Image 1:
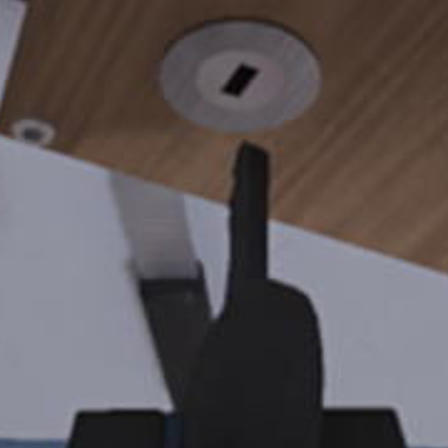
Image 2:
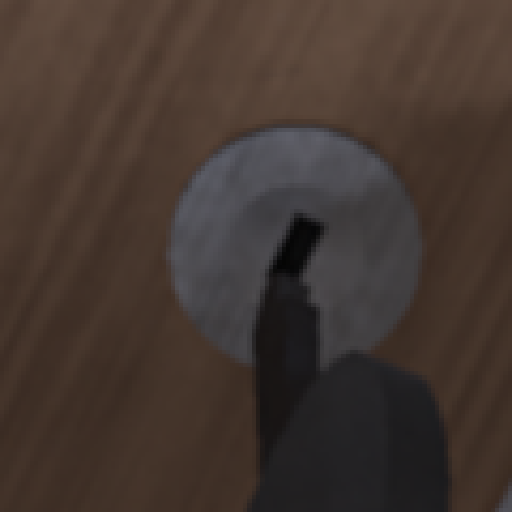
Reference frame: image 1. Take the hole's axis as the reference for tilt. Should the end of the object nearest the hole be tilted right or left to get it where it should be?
left
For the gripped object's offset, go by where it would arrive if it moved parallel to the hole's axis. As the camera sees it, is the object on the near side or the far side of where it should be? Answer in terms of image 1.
the far side
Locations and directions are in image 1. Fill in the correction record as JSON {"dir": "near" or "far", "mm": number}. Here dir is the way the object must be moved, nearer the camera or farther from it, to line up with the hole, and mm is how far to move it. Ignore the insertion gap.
{"dir": "near", "mm": 1.1}
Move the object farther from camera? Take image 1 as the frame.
No
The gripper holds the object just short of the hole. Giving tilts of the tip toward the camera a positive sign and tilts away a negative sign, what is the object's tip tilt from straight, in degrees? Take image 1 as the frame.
-6°
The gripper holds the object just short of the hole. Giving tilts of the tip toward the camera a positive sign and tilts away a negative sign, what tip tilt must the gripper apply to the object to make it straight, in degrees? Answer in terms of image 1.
+6°
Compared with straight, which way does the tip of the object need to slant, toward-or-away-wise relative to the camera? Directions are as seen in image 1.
Toward the camera
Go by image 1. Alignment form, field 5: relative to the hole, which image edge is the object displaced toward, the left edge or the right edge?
Right edge
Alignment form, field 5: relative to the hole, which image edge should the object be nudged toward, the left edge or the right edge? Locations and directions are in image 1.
Left edge
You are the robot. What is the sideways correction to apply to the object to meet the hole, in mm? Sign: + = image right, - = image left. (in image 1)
-1.4 mm
